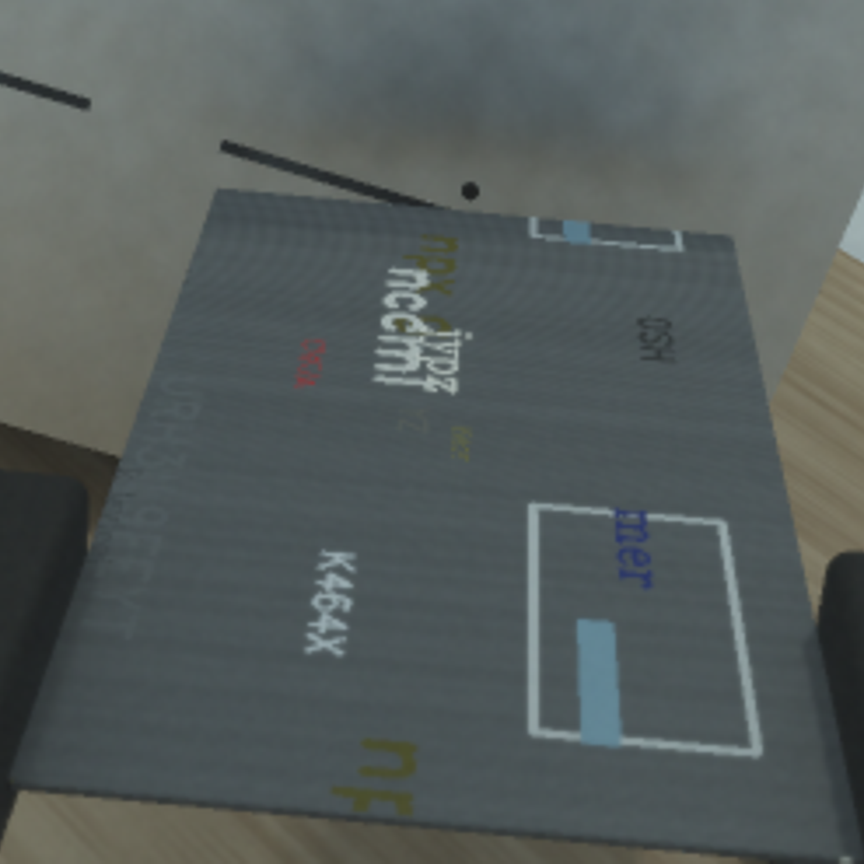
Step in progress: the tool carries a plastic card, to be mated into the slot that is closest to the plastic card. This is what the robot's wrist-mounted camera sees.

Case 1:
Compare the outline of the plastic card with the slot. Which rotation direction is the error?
Counterclockwise
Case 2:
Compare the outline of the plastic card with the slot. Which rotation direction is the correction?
Clockwise
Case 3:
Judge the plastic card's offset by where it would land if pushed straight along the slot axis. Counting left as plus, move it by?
1.4 mm
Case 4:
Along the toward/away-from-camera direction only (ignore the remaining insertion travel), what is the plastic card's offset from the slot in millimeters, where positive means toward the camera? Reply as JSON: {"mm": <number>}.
{"mm": 4.7}
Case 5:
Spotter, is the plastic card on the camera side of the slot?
Yes
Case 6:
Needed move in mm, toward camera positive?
-4.7 mm
